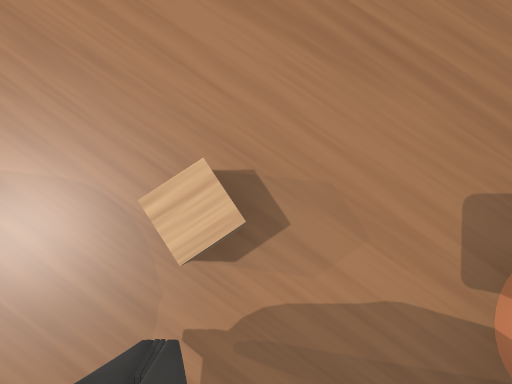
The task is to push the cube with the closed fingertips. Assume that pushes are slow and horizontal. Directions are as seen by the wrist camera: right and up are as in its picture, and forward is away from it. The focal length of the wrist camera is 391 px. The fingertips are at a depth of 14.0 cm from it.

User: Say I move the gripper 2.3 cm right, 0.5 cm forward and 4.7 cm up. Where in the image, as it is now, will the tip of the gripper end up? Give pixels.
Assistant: [226, 214]

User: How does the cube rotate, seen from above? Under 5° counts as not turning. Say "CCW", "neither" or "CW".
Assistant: CCW
